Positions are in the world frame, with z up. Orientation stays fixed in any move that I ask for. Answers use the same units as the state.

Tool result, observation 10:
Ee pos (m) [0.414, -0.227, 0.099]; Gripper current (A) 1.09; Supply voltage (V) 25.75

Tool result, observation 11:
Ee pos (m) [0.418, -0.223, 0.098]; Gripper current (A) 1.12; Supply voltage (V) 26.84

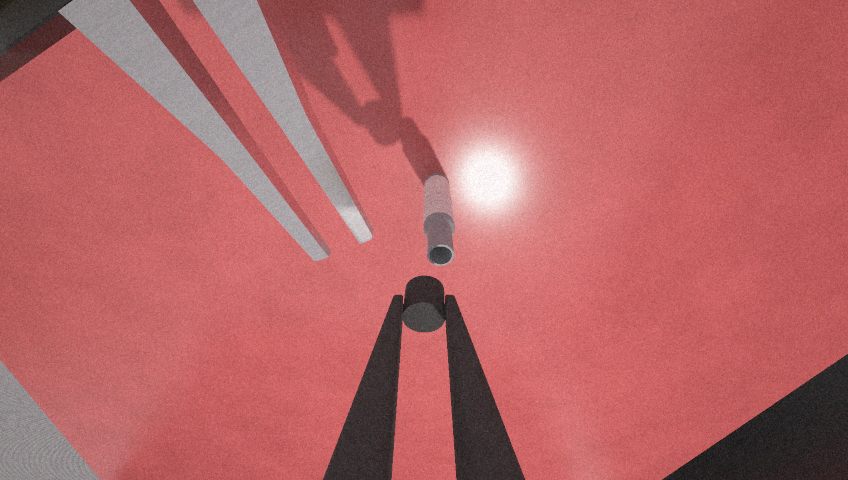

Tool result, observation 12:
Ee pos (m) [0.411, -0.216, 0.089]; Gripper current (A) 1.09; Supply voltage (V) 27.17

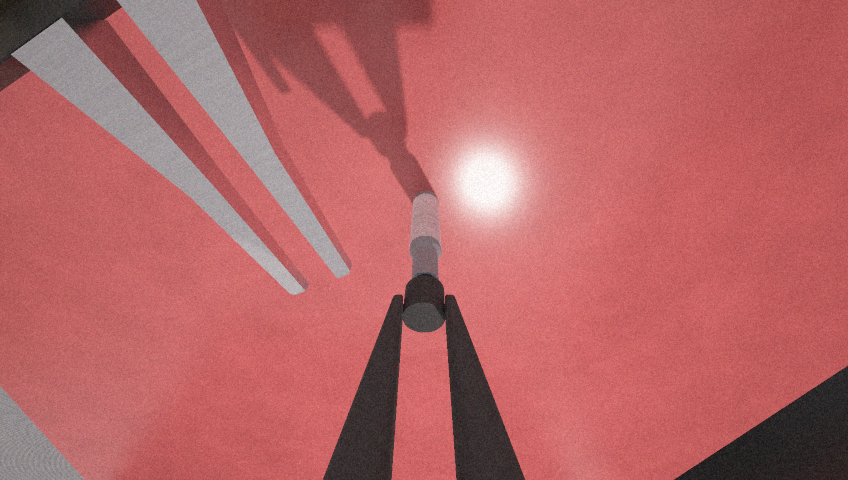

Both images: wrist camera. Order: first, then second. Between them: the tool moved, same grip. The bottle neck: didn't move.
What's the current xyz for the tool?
[0.411, -0.216, 0.089]
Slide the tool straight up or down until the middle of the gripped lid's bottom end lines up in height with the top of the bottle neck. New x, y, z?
[0.411, -0.216, 0.084]
